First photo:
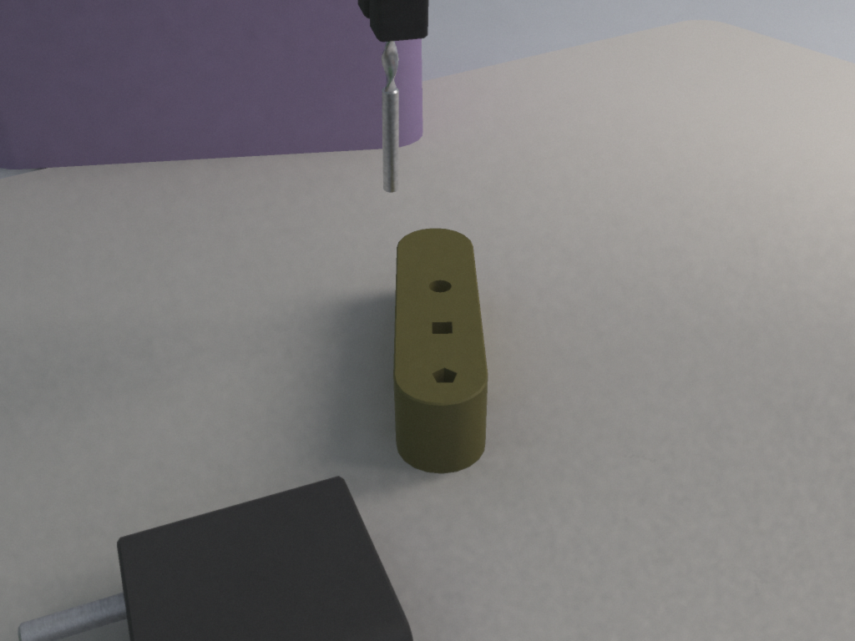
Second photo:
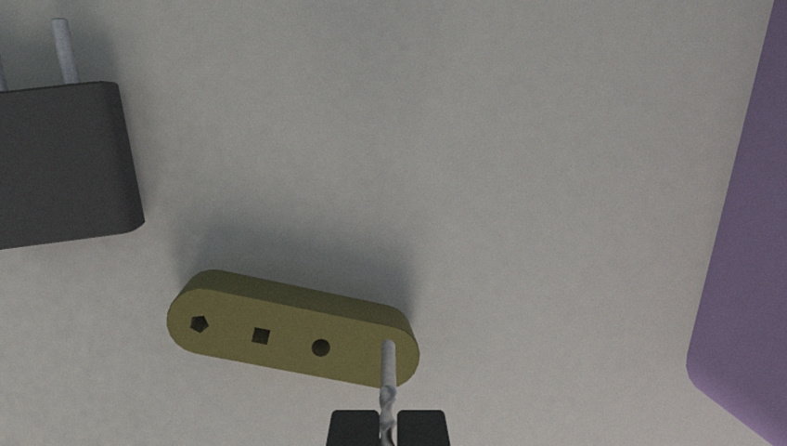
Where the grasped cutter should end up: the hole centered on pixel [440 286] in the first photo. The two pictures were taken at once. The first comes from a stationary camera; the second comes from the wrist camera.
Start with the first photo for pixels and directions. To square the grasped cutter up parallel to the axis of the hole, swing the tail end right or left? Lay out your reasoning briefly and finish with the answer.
Leading end at (390, 189)
30 mm back along its center line: (390, 72)
If it were straight, that would be at (386, 67)
The difference has a component of 3.8 px right
At about 4.53 px/mm, that's 3.8 / 4.53 = 0.8 mm
Its tail end leans asin(0.8 / 30) = 2° that way, so its leading end points left
Answer: Left
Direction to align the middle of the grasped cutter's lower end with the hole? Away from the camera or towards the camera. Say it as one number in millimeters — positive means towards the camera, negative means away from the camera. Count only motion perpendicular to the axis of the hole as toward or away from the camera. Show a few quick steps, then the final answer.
The first photo: leading end at (390, 189), hole at (440, 286)
The second photo: leading end at (387, 345), hole at (320, 347)
Let g be the gap along the axis, d the offset away from the first photo's camera, and s the offset to the right in the first photo
s ≈ -11.3 mm
In the first photo it looks 23.4 mm out along the axis: 0.84 g + 0.54 d + 0.02 s = 23.4
In the second photo it looks 17.2 mm across the axis (right is positive): 0.98 d - 0.21 s = 17.2
Solving: g = 18.4 mm, d = 15.1 mm
Answer: +15.1
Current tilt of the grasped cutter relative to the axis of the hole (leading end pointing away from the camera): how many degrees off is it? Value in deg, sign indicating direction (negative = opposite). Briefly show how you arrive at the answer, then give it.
Leading end at (390, 189)
30 mm back along its center line: (390, 72)
If it were straight, that would be at (386, 67)
The difference has a component of 4.5 px towards the camera
At about 1.52 px/mm, that's 4.5 / 1.52 = 3.0 mm
Its tail end leans asin(3.0 / 30) = 6° that way, so its leading end points away from the camera
Answer: +6
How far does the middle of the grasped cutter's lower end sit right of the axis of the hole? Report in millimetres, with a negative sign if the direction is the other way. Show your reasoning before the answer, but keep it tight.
Leading end at (390, 189), hole at (440, 286)
Gap along the axis ≈ 18.3 mm
Pushed straight in, it lands at (393, 254)
Its miss has a component of 46.1 px left
Scale that way ≈ 4.06 px/mm
Offset = 46.1 / 4.06 = 11.4 mm
Answer: -11.4
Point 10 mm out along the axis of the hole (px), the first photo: (440, 249)
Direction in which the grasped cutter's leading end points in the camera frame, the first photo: [-0.02, 0.76, 0.65]
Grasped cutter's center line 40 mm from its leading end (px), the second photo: (387, 427)
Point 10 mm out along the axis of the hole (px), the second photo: (320, 362)
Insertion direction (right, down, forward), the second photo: [-0.10, -0.18, 0.98]
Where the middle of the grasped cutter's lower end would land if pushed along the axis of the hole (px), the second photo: (381, 321)
